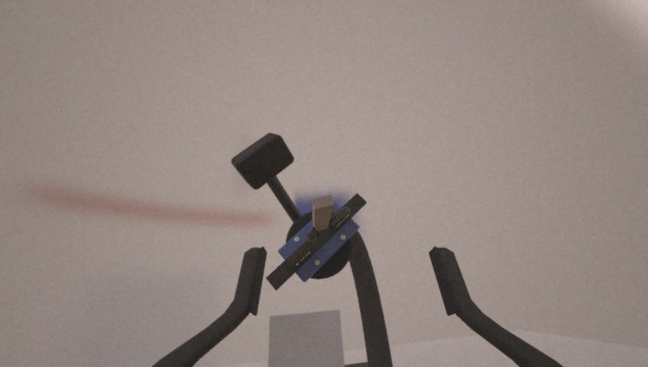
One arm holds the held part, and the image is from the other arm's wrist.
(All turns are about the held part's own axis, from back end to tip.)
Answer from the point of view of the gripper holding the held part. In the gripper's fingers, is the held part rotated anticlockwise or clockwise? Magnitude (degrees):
anticlockwise, 28°
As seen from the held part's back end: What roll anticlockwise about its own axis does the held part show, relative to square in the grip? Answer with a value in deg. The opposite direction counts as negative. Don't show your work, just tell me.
28
